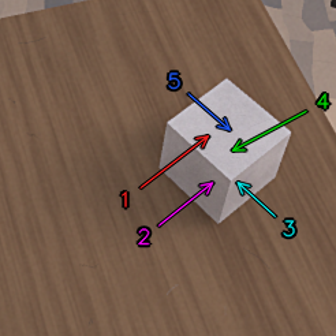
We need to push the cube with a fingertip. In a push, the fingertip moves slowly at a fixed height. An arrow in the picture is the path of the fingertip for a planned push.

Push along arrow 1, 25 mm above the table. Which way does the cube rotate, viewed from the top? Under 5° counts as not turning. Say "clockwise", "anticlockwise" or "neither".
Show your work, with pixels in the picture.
The push goes from [140, 187] to [207, 136].
In the picture, it goes mostly right.
The center of mass is at [222, 150].
The push's line passes above the center of mass.
Pushing right, above the center of mass, turns it clockwise.
Answer: clockwise
